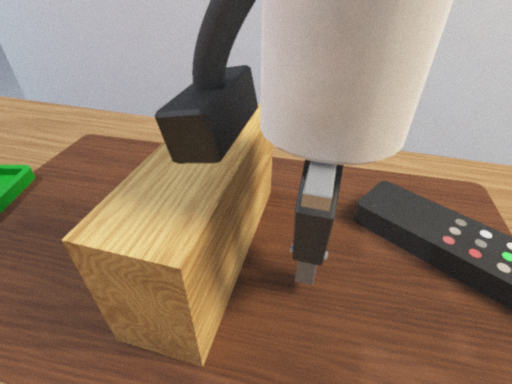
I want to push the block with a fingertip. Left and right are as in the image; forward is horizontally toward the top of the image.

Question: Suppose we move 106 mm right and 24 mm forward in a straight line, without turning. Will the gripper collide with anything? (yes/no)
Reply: yes
